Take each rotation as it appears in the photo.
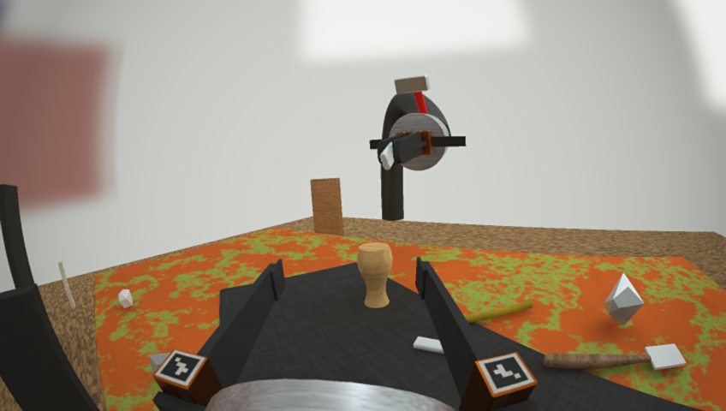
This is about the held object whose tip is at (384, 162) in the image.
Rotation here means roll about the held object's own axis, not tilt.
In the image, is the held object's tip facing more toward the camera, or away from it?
toward

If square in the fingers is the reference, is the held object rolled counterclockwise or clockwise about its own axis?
counterclockwise
